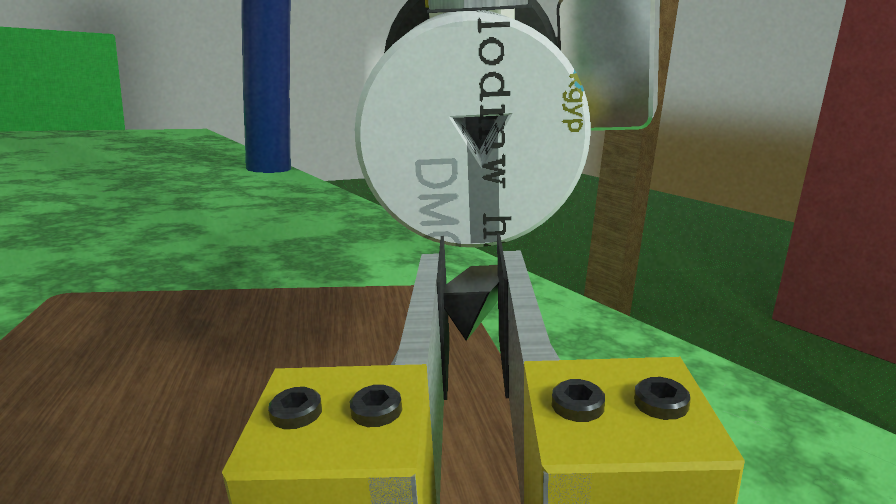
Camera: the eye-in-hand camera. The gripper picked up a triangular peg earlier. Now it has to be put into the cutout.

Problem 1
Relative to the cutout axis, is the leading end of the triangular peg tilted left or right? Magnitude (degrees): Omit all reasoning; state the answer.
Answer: right, 12°
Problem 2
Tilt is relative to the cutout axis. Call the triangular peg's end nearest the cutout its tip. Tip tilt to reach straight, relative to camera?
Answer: 17° toward the camera.
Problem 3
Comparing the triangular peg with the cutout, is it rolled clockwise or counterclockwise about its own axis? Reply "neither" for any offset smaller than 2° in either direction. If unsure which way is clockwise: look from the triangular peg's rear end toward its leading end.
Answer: counterclockwise
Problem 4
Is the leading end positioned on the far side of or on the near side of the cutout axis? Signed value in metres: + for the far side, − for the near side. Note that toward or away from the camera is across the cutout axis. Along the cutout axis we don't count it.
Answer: 0.0302
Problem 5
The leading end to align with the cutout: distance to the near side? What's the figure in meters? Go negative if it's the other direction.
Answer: 0.0302
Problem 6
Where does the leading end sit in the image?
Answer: [494, 277]
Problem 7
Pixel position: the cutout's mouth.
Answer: [480, 133]
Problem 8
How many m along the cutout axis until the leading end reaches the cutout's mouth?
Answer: Unclear when looking along the axis: roughly 0.0000 to 0.0100 m. A look from the side would help.
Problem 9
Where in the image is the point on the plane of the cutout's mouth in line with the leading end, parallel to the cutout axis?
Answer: [492, 269]
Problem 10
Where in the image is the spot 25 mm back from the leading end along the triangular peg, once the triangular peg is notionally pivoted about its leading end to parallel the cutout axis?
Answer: [502, 340]
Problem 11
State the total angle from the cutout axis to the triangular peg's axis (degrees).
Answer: 20°
